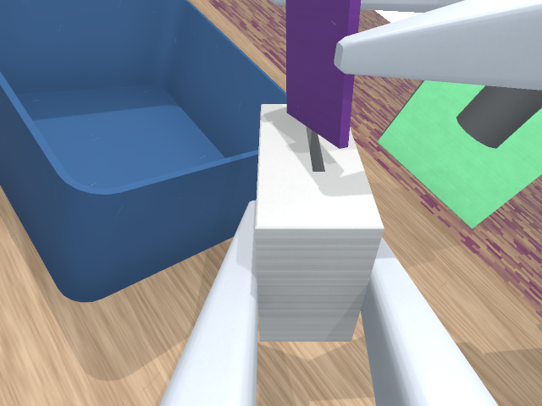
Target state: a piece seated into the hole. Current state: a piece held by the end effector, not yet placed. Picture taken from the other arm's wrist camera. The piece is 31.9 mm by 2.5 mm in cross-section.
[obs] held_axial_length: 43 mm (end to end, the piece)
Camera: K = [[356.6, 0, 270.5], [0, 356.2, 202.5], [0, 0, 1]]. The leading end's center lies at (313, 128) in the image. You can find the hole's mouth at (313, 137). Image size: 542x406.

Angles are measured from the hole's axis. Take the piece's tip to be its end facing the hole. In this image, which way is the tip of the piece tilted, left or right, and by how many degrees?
Right, 2.9 degrees

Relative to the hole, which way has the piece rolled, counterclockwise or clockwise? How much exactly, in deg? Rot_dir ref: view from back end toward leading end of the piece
Counterclockwise, 20.9°

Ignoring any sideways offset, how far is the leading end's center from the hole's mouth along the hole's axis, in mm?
3 mm

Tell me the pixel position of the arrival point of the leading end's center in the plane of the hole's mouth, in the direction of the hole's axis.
(312, 137)

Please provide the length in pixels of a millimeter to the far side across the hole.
1.8

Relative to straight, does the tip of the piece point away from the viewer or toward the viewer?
toward

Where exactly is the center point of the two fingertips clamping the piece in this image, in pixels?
(300, 19)

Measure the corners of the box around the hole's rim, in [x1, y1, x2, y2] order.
[303, 110, 325, 171]

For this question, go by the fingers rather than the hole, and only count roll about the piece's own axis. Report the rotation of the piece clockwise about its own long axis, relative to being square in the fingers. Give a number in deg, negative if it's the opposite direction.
0.6

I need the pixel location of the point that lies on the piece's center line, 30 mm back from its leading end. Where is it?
(317, 3)

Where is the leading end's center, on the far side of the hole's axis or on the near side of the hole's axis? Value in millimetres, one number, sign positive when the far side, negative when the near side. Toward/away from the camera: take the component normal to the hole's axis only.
0

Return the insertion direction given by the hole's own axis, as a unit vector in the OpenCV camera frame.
[0.00, 0.76, 0.65]
